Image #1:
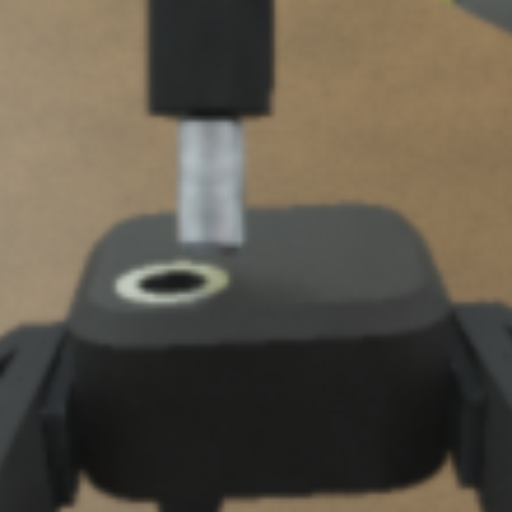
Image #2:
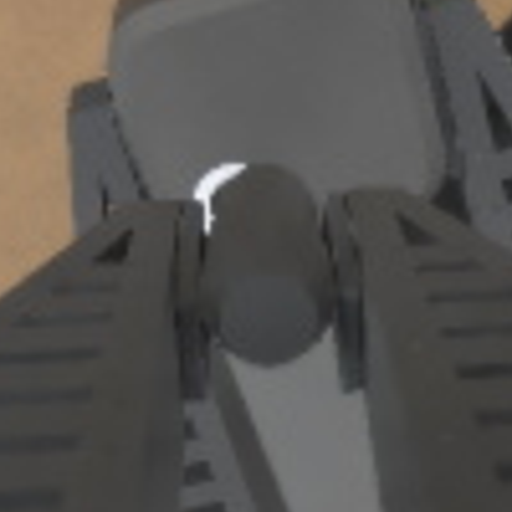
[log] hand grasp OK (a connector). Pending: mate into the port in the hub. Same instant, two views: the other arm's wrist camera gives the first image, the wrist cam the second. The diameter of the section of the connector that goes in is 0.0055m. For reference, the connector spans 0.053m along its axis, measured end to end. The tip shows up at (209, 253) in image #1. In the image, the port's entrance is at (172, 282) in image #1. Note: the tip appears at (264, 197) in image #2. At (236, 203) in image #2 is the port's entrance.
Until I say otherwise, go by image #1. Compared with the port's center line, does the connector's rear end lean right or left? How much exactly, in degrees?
Right, 4°

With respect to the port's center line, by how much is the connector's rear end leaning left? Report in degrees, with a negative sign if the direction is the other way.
-4

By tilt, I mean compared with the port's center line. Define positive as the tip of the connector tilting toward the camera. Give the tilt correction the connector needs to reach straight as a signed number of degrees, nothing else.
-17

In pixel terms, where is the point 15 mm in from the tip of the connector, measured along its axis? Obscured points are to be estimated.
(210, 61)

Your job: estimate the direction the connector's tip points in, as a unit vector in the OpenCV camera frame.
[-0.01, 0.98, 0.18]

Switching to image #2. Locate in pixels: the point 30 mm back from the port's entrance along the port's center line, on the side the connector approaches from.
(243, 357)

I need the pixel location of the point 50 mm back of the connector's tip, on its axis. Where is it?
(268, 310)

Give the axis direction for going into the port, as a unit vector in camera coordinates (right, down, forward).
[-0.03, -0.55, 0.84]

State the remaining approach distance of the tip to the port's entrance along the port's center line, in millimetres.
2.1 mm

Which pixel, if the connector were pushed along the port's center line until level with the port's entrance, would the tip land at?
(263, 189)

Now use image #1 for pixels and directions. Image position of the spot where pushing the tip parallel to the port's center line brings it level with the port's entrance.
(211, 277)

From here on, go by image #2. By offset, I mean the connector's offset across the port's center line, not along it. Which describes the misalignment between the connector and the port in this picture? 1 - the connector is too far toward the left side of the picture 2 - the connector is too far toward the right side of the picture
2

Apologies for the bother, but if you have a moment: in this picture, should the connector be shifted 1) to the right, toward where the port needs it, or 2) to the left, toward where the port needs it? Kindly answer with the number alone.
2

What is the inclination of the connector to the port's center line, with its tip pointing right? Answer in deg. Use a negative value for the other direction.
+1
